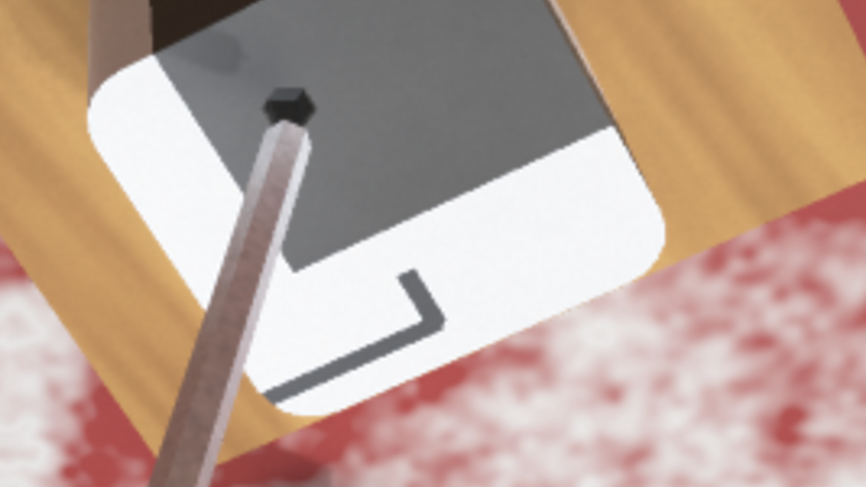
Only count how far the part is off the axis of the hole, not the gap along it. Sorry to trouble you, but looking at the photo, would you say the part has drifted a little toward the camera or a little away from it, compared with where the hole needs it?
toward
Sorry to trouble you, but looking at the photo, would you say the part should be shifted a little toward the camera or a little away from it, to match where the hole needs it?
away
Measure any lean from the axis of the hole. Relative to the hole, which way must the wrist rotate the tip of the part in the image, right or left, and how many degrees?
Left, 17 degrees
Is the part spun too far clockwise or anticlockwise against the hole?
clockwise
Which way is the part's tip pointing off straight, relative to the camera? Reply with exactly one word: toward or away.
toward
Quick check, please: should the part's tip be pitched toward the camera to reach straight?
No
